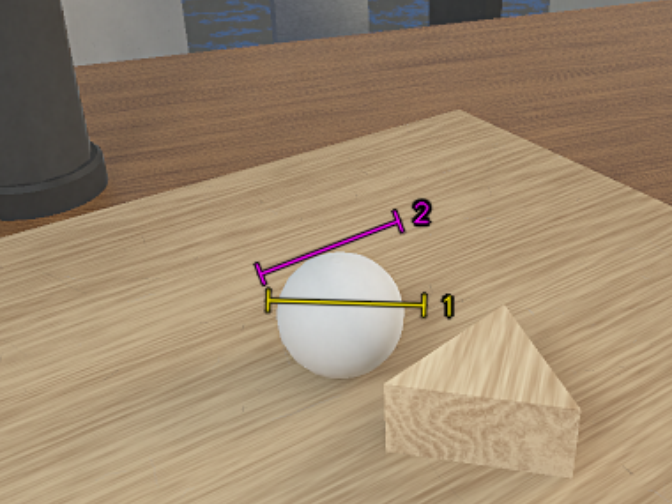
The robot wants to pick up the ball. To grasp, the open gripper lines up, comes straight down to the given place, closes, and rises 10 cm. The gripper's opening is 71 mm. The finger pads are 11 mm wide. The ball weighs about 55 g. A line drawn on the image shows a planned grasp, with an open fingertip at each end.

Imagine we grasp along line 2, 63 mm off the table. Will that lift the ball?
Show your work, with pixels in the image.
Open fingertips: [260, 274] and [398, 221]
Way in: clear.
Between the pads: nothing. They close 7 mm short of it.
Answer: No
